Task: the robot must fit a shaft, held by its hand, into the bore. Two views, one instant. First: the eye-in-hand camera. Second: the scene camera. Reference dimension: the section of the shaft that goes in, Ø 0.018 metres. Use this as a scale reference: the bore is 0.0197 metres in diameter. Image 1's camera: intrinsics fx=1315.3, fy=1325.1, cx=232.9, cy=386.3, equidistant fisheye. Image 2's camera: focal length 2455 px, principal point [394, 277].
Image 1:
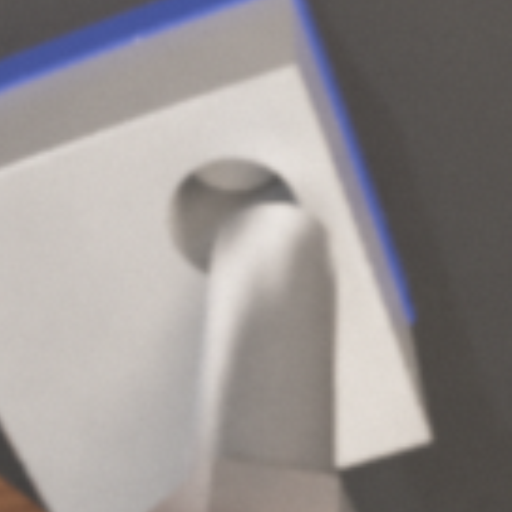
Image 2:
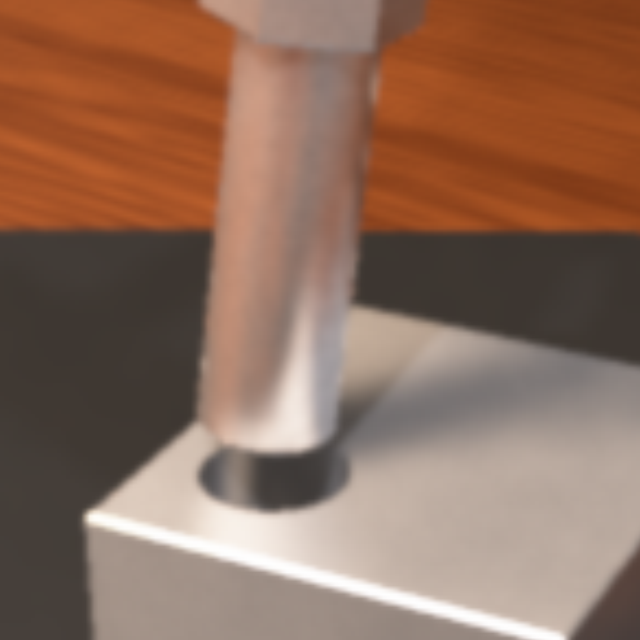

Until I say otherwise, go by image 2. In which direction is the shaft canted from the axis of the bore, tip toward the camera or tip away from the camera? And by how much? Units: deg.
Toward, 2 degrees
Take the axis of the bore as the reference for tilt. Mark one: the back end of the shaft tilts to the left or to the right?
right
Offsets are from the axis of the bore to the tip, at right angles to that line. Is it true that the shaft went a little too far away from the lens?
Yes
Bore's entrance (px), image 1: [234, 219]
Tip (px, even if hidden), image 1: [275, 253]
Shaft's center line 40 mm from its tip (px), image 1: [263, 443]
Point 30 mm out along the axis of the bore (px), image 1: [231, 325]
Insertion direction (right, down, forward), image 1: [0.01, -0.55, 0.84]
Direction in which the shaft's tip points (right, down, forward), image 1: [0.06, -0.65, 0.76]
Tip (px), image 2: [266, 425]
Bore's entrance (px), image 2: [274, 473]
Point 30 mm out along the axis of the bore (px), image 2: [267, 262]
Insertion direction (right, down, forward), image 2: [0.01, 0.90, 0.43]
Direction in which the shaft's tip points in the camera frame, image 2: [-0.12, 0.91, 0.39]
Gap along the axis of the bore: 3.2 mm
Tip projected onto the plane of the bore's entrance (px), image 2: [266, 446]
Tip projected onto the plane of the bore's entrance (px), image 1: [275, 243]
